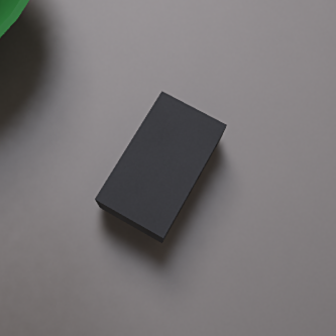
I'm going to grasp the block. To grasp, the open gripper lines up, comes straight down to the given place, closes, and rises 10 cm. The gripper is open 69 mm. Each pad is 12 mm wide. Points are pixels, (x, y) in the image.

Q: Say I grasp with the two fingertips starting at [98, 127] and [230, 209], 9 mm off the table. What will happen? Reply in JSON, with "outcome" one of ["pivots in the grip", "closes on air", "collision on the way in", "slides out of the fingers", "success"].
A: {"outcome": "success"}
